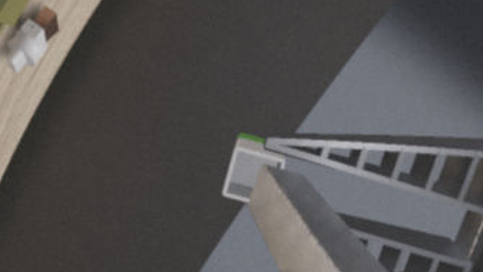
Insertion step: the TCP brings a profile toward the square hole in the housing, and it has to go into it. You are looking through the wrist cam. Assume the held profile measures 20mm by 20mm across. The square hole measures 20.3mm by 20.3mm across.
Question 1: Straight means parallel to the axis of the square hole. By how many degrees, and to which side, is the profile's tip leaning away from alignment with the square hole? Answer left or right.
11.5 degrees, left
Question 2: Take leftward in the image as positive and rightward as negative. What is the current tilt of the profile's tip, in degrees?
11.5°
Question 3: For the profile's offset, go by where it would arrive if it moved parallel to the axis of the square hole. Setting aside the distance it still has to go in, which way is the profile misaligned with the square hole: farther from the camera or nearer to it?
Farther
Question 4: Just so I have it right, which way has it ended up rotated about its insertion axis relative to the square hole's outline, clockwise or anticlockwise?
Clockwise
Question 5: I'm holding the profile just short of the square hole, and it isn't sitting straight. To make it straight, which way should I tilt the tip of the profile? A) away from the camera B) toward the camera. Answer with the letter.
A
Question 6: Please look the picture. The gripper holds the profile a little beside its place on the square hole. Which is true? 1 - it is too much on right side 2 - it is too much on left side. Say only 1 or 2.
1
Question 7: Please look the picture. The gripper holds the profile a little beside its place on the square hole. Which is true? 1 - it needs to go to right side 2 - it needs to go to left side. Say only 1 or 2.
2
